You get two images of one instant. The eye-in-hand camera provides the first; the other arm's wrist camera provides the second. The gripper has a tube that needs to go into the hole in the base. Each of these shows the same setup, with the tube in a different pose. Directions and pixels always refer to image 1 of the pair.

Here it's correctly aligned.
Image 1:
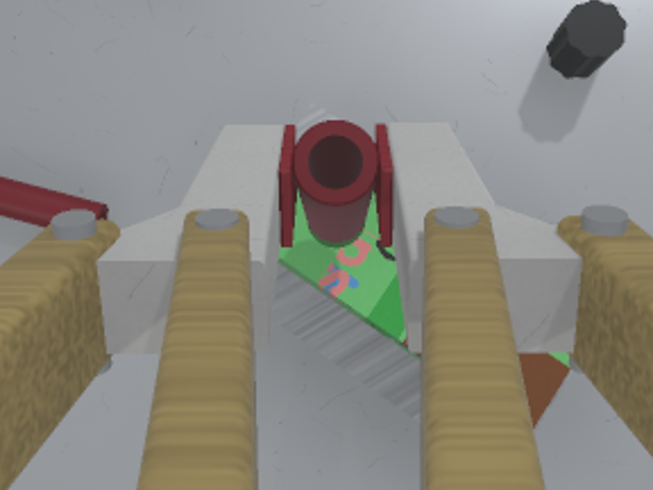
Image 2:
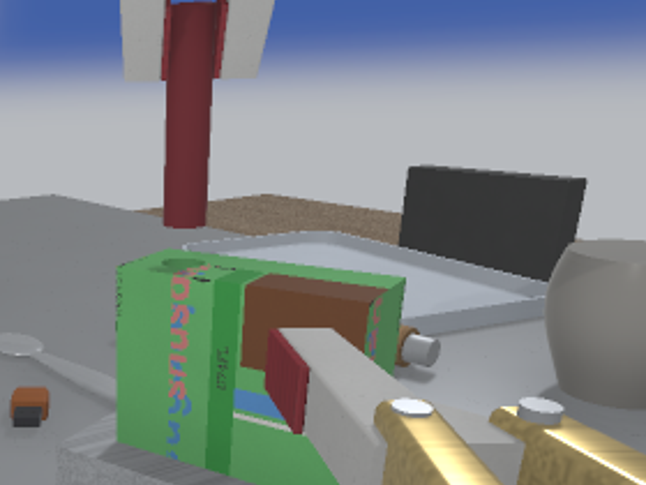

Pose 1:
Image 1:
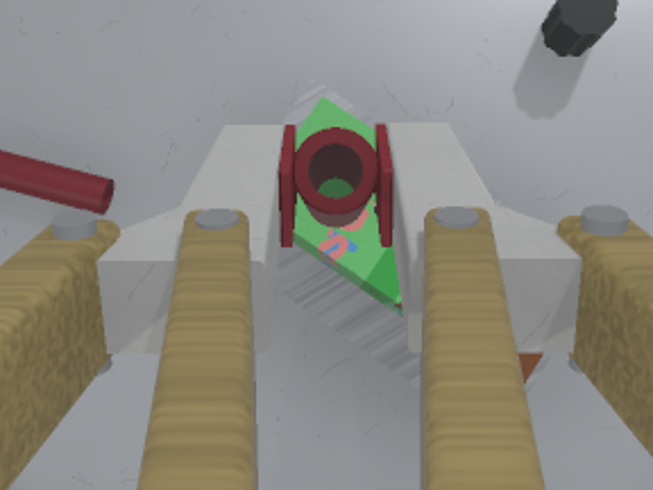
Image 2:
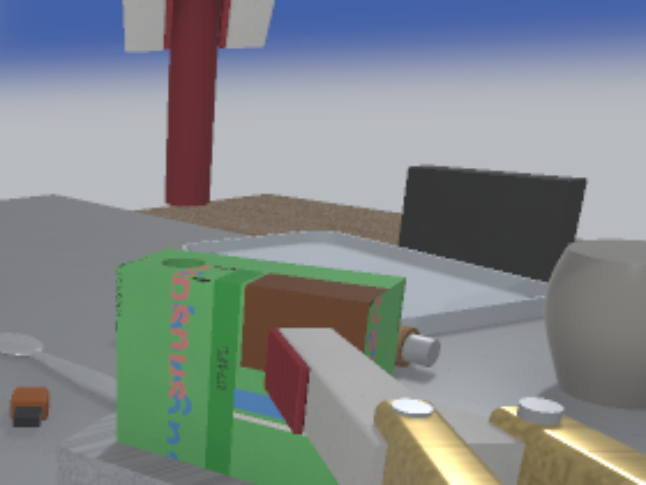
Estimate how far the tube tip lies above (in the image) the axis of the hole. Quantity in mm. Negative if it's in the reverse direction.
-4.6
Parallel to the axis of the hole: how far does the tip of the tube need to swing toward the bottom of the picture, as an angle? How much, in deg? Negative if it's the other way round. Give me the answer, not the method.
3
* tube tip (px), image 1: (335, 197)
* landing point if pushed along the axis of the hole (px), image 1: (335, 207)
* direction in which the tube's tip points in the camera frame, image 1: [0.04, 0.10, 0.99]
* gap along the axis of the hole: 17.3 mm

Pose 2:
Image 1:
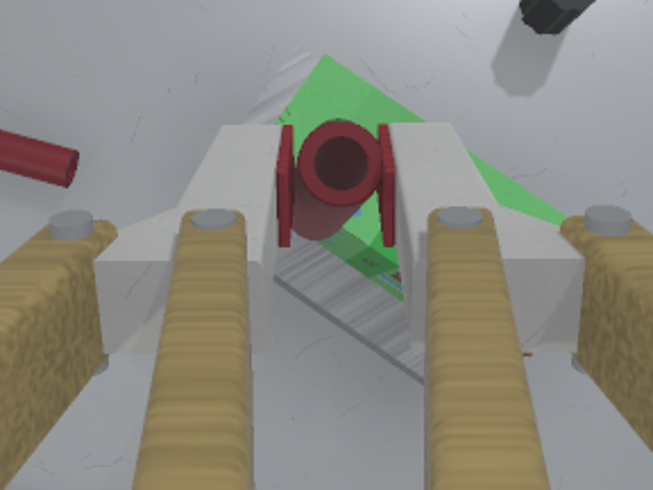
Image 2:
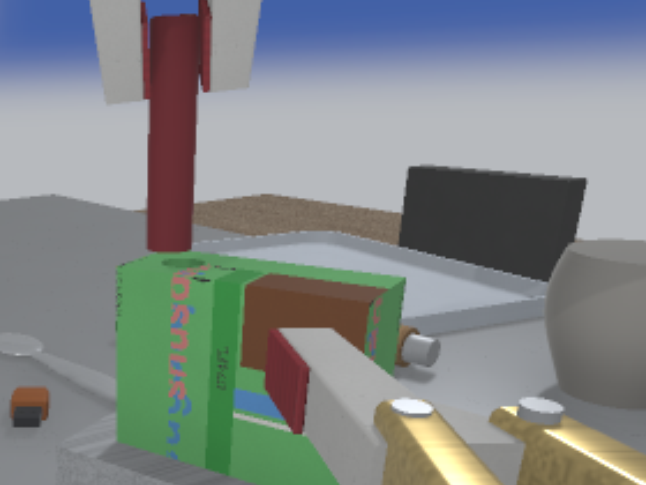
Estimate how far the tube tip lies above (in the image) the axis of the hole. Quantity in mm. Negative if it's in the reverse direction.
-13.5
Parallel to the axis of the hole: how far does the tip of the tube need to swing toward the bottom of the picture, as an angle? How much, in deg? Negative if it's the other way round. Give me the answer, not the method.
0
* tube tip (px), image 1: (315, 210)
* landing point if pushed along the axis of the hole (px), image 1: (313, 214)
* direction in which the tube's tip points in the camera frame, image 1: [-0.04, 0.17, 0.99]
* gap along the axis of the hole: 6.9 mm

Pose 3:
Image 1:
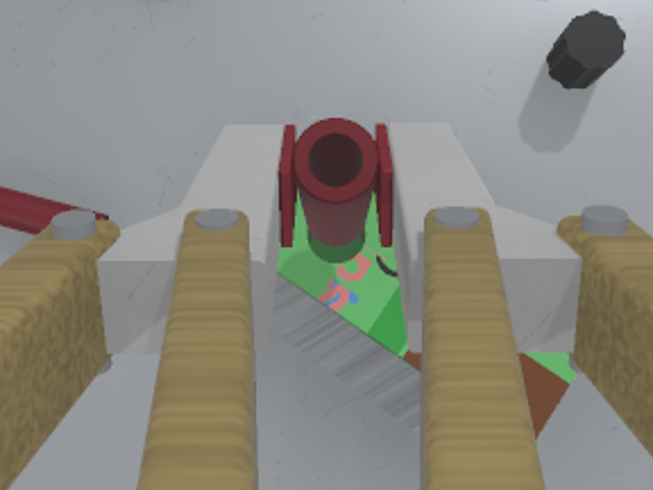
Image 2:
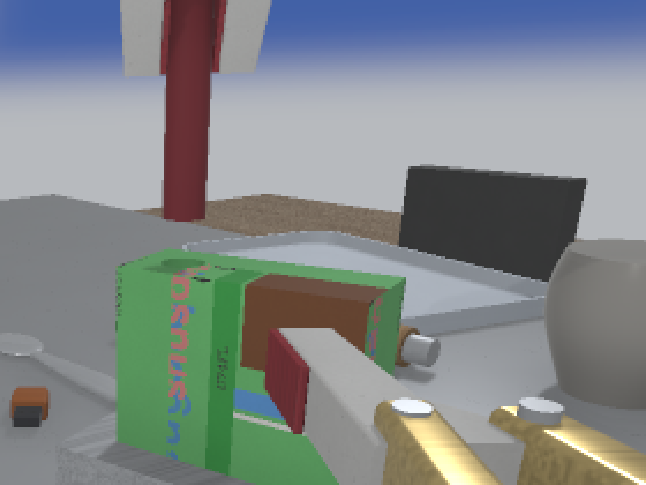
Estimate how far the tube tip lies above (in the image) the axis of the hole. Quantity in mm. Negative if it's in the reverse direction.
2.2
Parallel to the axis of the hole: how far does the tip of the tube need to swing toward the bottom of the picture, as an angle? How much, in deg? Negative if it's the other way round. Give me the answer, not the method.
-1
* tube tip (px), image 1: (335, 216)
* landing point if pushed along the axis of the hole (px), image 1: (336, 223)
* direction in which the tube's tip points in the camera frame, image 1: [0.04, 0.19, 0.98]
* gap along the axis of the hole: 11.9 mm

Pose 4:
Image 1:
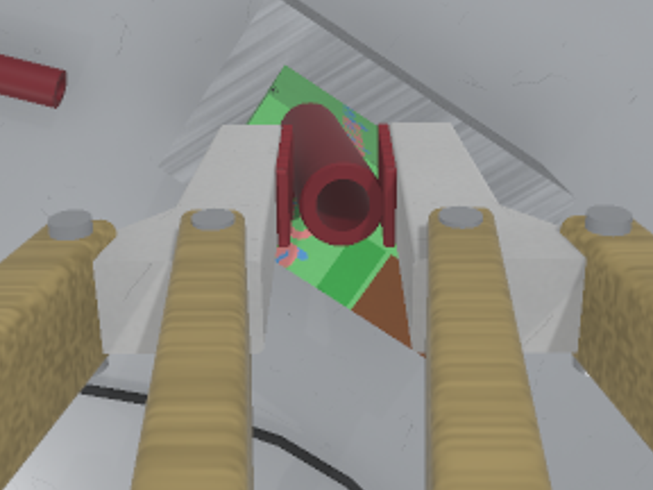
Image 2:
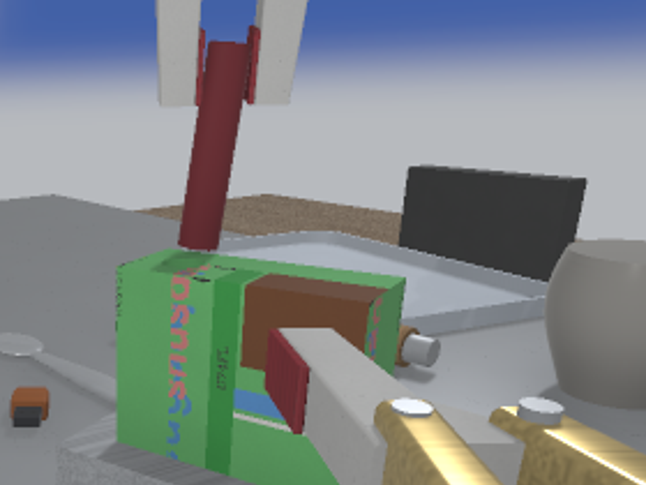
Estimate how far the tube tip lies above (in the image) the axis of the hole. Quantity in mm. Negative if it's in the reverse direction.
12.4
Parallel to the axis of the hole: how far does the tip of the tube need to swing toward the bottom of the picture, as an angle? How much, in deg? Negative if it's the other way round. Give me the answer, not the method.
0
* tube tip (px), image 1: (309, 132)
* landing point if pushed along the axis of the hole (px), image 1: (309, 130)
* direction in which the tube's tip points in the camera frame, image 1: [-0.07, -0.21, 0.98]
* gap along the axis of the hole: 1.9 mm

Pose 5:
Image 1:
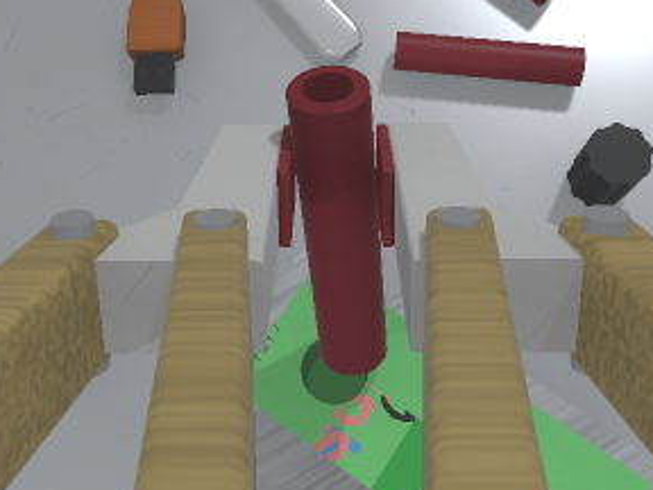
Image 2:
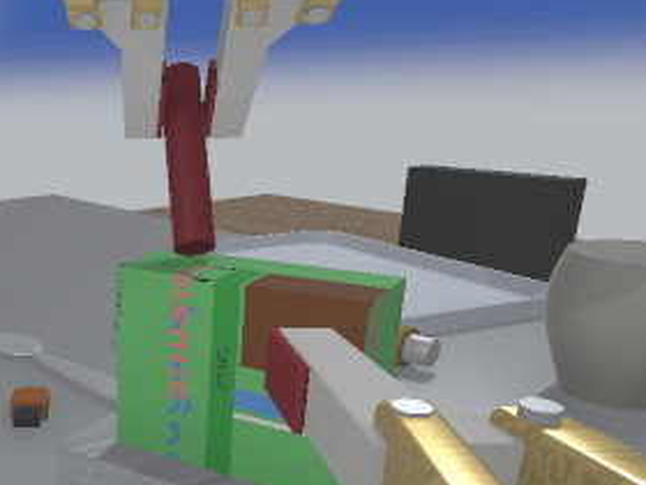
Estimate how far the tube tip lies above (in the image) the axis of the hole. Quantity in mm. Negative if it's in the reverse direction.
3.3
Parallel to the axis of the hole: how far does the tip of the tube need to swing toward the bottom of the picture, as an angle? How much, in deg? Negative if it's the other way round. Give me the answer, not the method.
-33
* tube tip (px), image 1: (353, 348)
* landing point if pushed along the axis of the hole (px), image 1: (353, 350)
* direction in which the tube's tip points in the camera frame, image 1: [0.10, 0.77, 0.62]
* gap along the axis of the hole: 3.3 mm
